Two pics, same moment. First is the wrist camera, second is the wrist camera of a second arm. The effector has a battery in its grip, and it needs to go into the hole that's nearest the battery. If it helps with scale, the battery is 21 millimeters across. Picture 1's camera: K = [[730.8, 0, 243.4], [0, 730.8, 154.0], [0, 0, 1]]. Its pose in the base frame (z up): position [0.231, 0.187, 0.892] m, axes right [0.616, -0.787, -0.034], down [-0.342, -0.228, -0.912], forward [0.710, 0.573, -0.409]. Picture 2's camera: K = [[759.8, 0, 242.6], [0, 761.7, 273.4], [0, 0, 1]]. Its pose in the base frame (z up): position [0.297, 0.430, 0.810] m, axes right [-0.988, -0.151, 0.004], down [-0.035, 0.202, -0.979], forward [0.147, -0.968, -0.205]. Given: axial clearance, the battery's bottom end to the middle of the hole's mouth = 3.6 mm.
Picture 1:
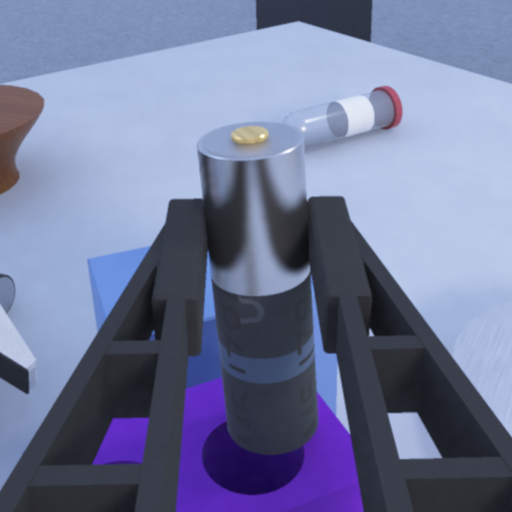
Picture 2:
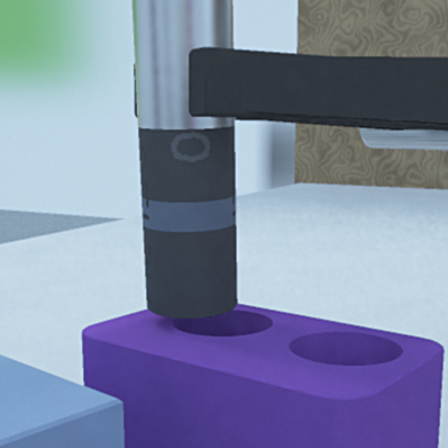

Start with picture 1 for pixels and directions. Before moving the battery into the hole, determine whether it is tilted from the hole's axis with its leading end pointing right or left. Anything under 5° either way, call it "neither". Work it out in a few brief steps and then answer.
Leading end at (272, 421)
50 mm back along its center line: (257, 229)
If it were straight, that would be at (268, 233)
The difference has a component of 10.9 px left
At about 4.9 px/mm, that's 10.9 / 4.9 = 2.2 mm
Its rear end leans asin(2.2 / 50) = 3° that way, so its leading end points right
Answer: neither
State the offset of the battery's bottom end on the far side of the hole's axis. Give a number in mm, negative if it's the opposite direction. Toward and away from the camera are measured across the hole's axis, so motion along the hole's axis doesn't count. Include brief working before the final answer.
Picture 1: leading end at (272, 421), hole at (253, 452)
Picture 2: leading end at (192, 305), hole at (222, 322)
Let g be the gap along the axis, d the offset away from picture 1's camera, and s the offset to the right in picture 1
s ≈ 4.7 mm
In picture 1 it looks 6.3 mm out along the axis: 0.69 g + 0.72 d - 0.01 s = 6.3
In picture 2 it looks 3.9 mm out along the axis: 0.96 g - 0.12 d + 0.24 s = 3.9
Solving: g = 3.6 mm, d = 5.4 mm
Answer: 5.4
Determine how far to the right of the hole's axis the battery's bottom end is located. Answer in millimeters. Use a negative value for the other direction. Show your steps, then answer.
Leading end at (272, 421), hole at (253, 452)
Gap along the axis ≈ 3.6 mm
Pushed straight in, it lands at (273, 433)
Its miss has a component of 20.5 px right
Scale that way ≈ 4.36 px/mm
Offset = 20.5 / 4.36 = 4.7 mm
Answer: 4.7
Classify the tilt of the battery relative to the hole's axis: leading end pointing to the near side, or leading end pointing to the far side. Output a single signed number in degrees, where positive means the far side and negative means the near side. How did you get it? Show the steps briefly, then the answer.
Leading end at (272, 421)
50 mm back along its center line: (257, 229)
If it were straight, that would be at (268, 233)
The difference has a component of 5.5 px to the far side
At about 2.48 px/mm, that's 5.5 / 2.48 = 2.2 mm
Its rear end leans asin(2.2 / 50) = 3° that way, so its leading end points to the near side
Answer: -3
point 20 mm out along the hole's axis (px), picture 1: (250, 382)
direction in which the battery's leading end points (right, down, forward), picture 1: [0.08, 0.93, 0.37]
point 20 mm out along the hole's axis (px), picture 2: (222, 235)
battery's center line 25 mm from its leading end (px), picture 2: (188, 197)
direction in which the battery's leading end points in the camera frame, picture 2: [0.01, 0.96, 0.26]
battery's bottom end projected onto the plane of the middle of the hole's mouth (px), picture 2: (192, 320)
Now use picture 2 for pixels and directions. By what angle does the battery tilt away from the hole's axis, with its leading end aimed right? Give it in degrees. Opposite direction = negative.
1
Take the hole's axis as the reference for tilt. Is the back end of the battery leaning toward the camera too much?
Yes
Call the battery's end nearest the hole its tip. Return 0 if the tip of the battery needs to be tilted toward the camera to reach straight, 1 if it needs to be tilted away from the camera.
0
